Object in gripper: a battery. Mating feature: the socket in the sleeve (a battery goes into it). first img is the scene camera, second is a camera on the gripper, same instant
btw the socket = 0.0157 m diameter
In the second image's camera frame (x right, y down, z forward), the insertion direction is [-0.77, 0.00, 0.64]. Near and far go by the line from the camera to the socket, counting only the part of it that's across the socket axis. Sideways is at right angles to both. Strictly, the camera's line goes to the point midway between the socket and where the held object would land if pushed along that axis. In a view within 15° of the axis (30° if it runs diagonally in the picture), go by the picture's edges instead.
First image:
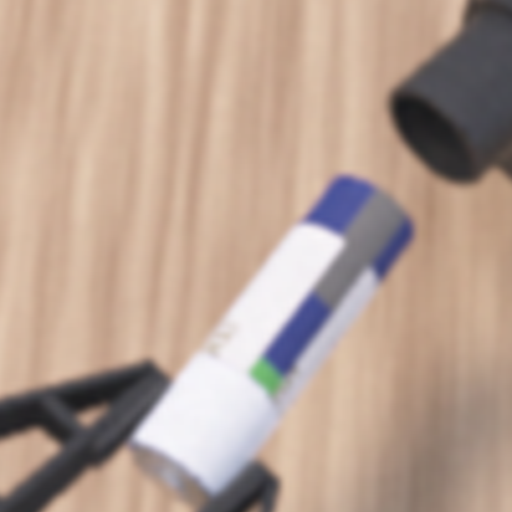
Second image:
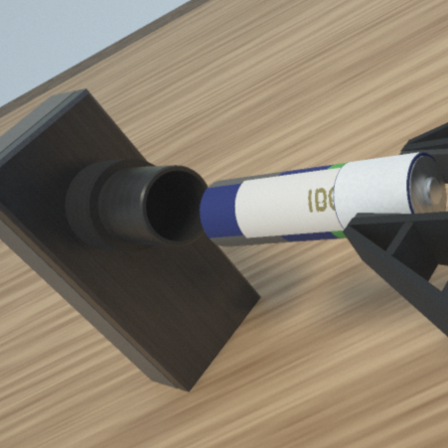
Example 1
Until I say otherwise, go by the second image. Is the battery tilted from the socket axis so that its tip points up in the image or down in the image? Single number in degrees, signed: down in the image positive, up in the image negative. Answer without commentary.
5

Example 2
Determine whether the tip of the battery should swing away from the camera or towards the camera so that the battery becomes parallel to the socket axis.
Away

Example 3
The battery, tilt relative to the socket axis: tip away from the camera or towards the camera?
Towards

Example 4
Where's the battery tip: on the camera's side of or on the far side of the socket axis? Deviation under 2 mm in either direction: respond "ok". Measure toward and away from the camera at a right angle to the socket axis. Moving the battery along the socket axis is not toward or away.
Far side
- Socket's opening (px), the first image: [431, 137]
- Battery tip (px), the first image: [374, 207]
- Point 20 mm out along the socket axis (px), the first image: [335, 223]
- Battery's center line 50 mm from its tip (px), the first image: [170, 478]
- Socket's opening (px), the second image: [178, 205]
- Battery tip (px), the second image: [224, 213]
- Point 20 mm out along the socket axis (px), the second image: [234, 206]
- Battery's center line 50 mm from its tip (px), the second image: [429, 191]
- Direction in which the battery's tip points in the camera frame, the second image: [-0.86, 0.09, 0.51]
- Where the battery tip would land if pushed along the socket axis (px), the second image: [190, 212]
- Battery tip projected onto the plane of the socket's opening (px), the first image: [434, 153]
